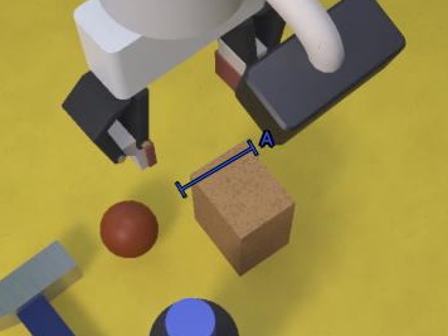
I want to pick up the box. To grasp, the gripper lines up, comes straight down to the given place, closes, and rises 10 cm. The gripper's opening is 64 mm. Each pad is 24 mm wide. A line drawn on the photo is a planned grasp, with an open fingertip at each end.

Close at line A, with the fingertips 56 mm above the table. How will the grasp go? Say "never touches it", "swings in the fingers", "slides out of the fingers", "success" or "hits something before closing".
success
